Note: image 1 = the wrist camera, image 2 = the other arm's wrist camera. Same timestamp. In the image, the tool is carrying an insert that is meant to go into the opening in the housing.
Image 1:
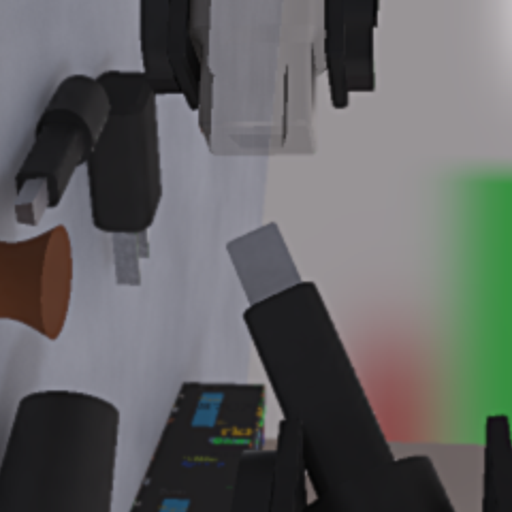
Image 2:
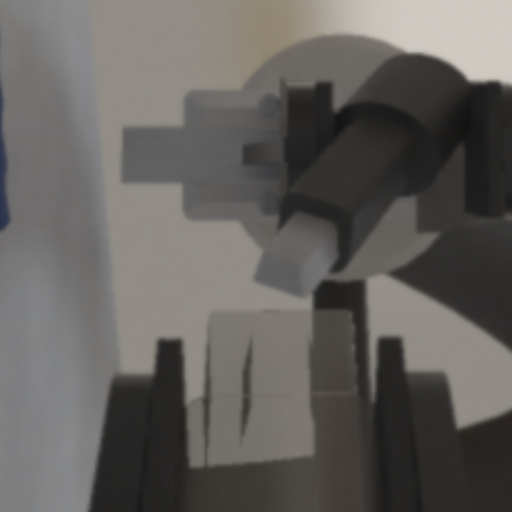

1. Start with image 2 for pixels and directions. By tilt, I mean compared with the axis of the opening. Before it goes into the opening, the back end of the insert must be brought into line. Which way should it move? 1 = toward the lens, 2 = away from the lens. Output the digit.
1

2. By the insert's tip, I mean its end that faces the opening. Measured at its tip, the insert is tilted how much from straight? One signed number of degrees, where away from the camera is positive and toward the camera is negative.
-11°

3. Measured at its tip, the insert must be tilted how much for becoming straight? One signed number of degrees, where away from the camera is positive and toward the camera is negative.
+11°

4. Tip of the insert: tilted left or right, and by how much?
Left by 23°

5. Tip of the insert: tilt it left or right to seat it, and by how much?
Right by 23°

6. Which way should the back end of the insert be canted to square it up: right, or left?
It should be canted left.

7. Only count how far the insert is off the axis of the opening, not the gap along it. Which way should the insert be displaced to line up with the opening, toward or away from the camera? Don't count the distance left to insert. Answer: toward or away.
toward
